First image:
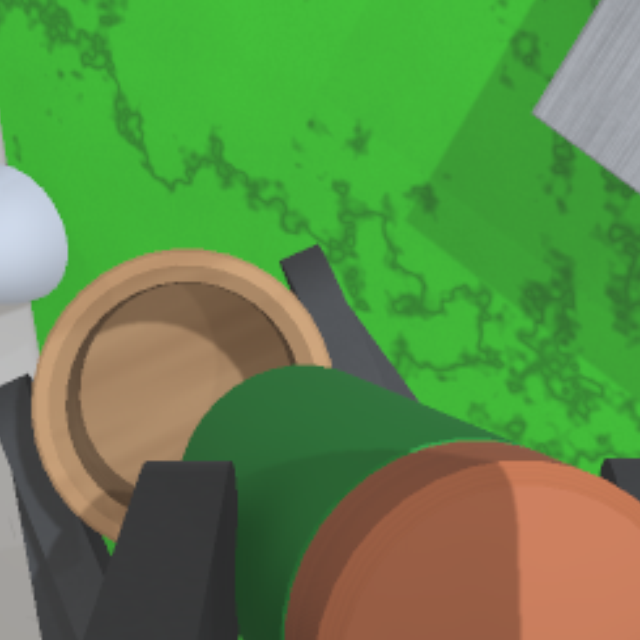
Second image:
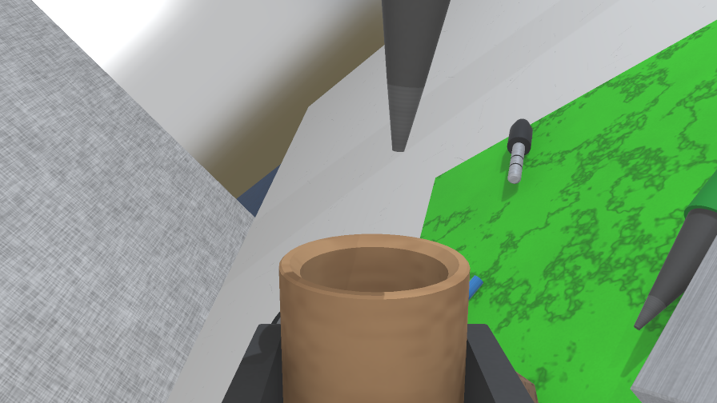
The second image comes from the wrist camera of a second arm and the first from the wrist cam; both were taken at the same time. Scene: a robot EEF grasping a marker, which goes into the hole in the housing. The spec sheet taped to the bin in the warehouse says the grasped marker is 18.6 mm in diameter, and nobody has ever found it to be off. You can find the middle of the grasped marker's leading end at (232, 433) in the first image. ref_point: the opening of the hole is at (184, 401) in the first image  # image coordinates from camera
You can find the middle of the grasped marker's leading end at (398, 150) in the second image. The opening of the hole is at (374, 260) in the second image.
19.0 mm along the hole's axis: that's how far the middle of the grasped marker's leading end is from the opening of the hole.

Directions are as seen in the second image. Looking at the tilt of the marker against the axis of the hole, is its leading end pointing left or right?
Left
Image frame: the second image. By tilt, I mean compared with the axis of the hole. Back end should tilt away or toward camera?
away
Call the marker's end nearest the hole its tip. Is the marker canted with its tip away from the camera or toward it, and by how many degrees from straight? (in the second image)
Tip away from the camera, 4°
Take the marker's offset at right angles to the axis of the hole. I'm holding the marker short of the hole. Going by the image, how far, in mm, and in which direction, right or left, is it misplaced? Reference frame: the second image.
3.7 mm, right
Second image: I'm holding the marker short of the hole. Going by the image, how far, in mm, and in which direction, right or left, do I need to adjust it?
3.7 mm, left
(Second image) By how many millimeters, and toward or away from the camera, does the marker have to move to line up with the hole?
3.6 mm away from the camera.
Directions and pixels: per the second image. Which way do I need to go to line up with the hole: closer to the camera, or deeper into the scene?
Deeper into the scene.
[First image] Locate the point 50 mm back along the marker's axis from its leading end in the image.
(325, 511)
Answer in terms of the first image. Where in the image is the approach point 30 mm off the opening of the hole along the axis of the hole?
(180, 420)
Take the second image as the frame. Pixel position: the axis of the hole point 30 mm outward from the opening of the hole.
(375, 76)
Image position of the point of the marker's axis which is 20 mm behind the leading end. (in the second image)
(413, 14)
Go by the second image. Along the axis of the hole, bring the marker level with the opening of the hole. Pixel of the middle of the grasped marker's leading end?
(396, 267)
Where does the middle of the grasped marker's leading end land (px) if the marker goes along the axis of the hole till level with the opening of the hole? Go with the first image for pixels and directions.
(230, 421)
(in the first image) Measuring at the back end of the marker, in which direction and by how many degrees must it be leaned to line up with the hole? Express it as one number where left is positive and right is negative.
+7°
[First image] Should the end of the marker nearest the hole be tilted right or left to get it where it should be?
right
